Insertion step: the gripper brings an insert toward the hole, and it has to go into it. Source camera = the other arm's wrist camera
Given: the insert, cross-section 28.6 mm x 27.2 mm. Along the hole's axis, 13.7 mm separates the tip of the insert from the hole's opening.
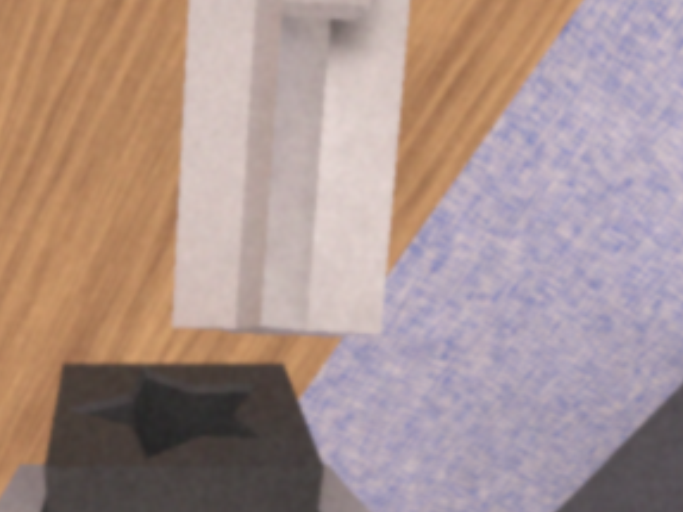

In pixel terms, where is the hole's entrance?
(178, 409)
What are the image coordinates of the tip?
(277, 331)
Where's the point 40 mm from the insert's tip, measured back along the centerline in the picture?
(298, 32)
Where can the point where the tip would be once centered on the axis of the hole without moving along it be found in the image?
(180, 323)
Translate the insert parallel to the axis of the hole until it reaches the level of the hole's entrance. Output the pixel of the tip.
(269, 418)
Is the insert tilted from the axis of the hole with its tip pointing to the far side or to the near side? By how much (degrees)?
near side, 22°
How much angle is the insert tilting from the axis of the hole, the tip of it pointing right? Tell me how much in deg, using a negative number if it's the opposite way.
0
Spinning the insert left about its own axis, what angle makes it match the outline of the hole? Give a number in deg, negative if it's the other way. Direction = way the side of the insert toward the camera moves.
0
